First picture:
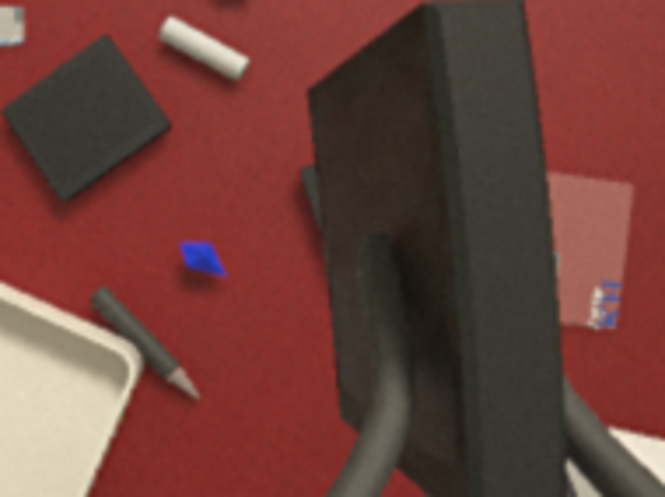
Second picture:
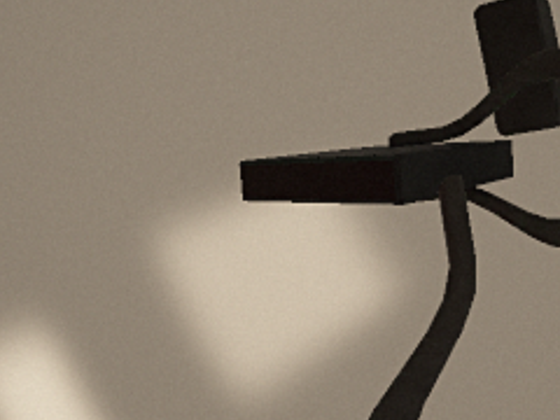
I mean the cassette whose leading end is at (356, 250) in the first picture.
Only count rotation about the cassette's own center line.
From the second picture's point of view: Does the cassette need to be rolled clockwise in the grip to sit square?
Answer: no
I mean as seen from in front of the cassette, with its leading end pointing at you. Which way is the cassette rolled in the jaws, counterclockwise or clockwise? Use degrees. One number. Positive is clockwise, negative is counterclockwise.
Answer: 4
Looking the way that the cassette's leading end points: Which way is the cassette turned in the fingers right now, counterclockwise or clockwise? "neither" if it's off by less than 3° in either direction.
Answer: counterclockwise
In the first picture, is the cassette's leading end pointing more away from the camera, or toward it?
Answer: away
